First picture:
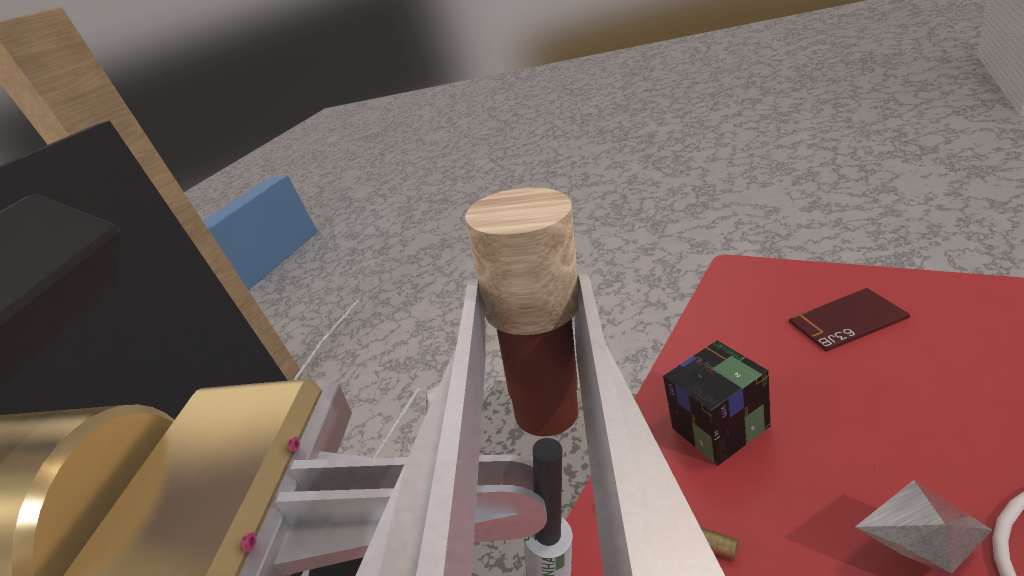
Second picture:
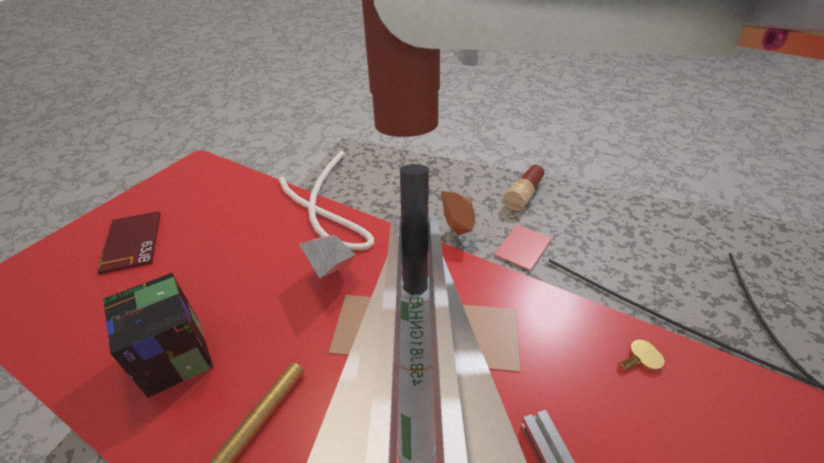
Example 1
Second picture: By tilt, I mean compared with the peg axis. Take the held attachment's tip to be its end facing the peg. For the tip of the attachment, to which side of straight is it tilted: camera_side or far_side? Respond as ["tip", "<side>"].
["tip", "far_side"]
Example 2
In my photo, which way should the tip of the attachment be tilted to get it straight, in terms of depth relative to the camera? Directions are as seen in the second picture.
Toward the camera
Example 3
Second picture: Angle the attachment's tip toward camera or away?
toward
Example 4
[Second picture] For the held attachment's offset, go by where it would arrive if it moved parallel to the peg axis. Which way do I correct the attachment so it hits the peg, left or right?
right
